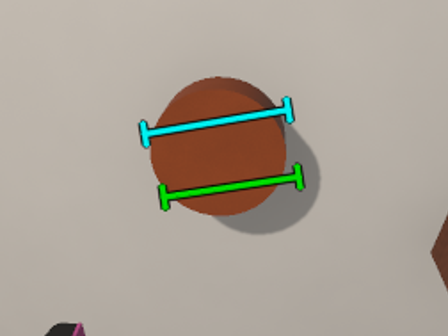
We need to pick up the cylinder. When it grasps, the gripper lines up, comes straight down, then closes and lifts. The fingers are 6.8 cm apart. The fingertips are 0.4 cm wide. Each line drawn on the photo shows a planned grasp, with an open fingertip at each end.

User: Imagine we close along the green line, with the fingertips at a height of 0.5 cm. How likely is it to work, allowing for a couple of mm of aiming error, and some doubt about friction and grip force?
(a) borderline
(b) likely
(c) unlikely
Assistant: c
